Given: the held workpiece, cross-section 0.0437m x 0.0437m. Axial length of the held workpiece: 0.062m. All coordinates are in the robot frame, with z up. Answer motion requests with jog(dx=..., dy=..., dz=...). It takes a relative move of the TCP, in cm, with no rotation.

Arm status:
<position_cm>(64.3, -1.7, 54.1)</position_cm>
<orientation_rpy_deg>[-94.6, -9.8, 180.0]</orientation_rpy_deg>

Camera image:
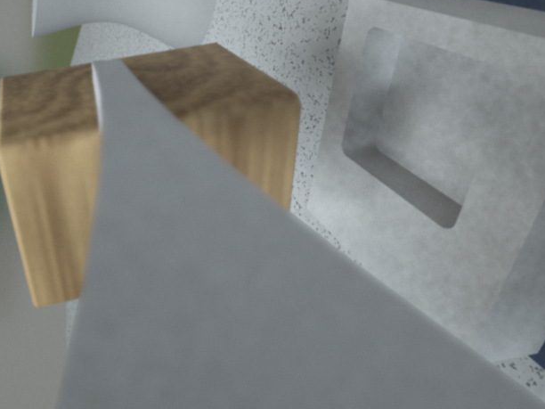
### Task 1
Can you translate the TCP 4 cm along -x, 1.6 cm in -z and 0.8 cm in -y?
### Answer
jog(dx=-4.0, dy=-0.8, dz=-1.6)
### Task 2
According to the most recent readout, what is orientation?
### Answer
[-94.6, -9.8, 180.0]
